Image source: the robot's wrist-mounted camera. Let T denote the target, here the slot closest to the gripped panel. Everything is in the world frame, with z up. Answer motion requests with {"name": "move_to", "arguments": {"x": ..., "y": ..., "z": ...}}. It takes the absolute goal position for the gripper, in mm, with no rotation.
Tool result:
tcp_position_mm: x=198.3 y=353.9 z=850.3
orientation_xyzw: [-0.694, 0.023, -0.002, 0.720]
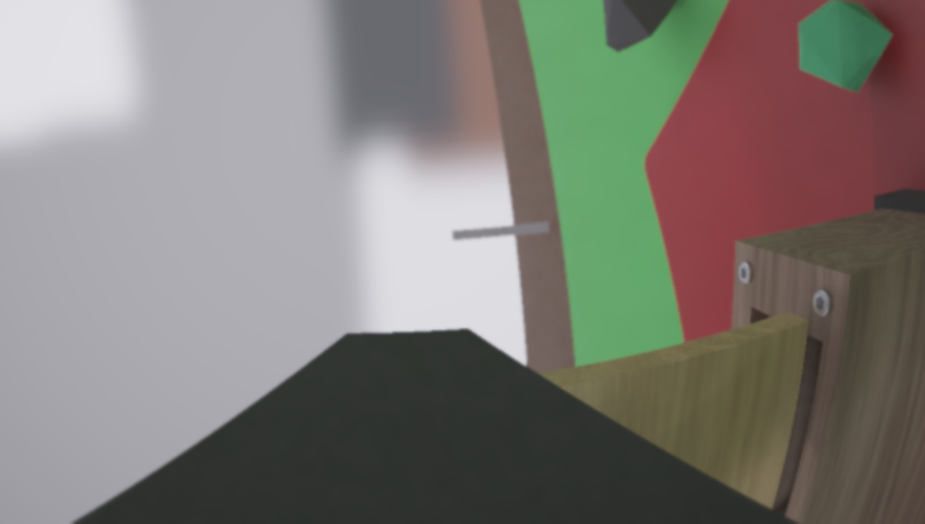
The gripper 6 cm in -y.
{"name": "move_to", "arguments": {"x": 198.3, "y": 293.9, "z": 850.3}}
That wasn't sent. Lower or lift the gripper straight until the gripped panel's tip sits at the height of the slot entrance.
{"name": "move_to", "arguments": {"x": 198.3, "y": 353.9, "z": 847.9}}
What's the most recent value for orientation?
[-0.694, 0.023, -0.002, 0.720]
